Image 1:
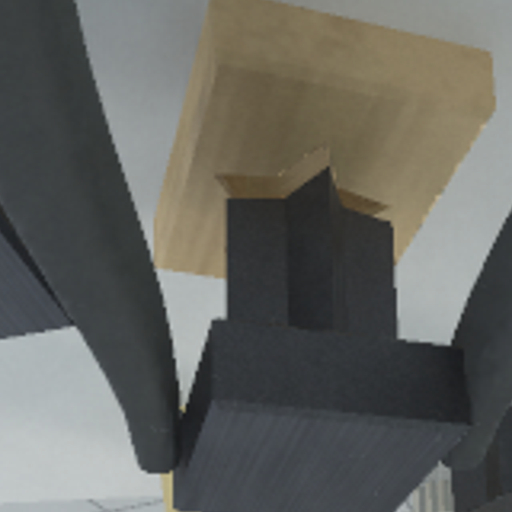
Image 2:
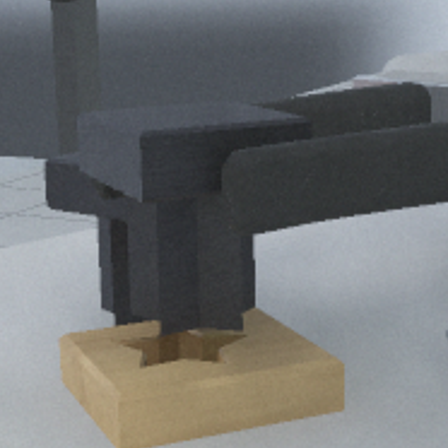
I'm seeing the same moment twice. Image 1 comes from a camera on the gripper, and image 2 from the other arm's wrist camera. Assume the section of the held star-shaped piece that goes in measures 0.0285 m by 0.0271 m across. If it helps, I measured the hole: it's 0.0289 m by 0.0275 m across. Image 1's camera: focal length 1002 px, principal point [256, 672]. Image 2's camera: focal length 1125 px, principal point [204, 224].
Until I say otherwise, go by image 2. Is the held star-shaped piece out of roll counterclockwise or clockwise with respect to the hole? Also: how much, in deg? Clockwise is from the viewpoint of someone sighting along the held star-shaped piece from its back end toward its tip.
Counterclockwise, 3 degrees
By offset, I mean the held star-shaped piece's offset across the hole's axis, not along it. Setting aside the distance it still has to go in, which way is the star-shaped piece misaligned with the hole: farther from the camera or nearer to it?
Farther
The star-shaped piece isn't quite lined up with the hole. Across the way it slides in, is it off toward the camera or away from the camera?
away
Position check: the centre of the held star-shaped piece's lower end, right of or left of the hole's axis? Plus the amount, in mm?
Right, 3.4 mm
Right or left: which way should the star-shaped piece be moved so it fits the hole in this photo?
left
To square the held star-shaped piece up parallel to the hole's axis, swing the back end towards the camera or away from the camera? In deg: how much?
0 degrees
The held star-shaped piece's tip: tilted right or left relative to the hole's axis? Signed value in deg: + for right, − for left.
0
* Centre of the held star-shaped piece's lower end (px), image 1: [303, 229]
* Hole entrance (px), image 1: [295, 211]
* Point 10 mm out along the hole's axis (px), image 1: [296, 261]
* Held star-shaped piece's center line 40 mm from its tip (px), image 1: [309, 445]
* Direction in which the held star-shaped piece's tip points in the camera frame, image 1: [-0.01, -0.97, 0.24]
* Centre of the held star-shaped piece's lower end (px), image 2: [195, 316]
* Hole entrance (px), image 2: [181, 345]
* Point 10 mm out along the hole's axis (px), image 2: [180, 302]
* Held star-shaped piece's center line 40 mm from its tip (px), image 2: [190, 139]
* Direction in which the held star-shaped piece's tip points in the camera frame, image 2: [0.03, 0.97, 0.22]
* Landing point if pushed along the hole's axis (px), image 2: [196, 343]
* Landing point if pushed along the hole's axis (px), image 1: [302, 197]
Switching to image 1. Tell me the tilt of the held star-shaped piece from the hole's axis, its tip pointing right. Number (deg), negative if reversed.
0
